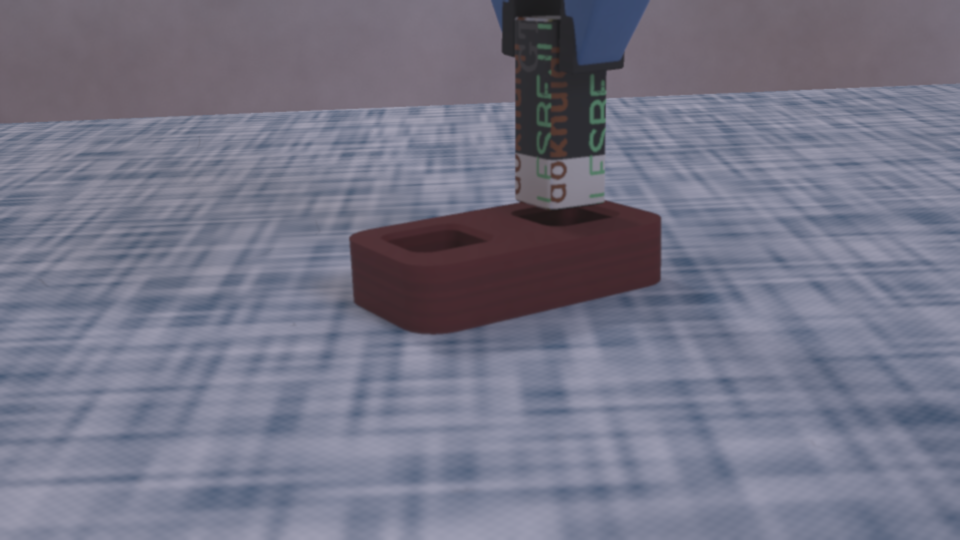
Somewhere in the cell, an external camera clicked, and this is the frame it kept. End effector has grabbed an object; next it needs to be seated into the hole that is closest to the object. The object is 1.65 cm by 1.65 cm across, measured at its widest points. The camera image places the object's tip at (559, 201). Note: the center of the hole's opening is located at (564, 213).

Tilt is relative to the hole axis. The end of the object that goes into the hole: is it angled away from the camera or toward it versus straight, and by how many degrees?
Toward the camera, 2°
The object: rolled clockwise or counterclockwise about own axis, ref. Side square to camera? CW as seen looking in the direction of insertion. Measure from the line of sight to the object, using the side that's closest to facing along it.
Counterclockwise
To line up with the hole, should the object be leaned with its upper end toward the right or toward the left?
Its upper end should be leaned toward the left.
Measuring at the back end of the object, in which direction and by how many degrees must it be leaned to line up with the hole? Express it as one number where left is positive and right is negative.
+2°
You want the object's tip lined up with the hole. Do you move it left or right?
Right
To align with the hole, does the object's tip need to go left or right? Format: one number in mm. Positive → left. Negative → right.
-1.3
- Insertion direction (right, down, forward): [0.04, 0.96, 0.28]
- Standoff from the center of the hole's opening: 2.9 mm
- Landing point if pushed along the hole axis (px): (559, 213)
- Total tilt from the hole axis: 2 degrees
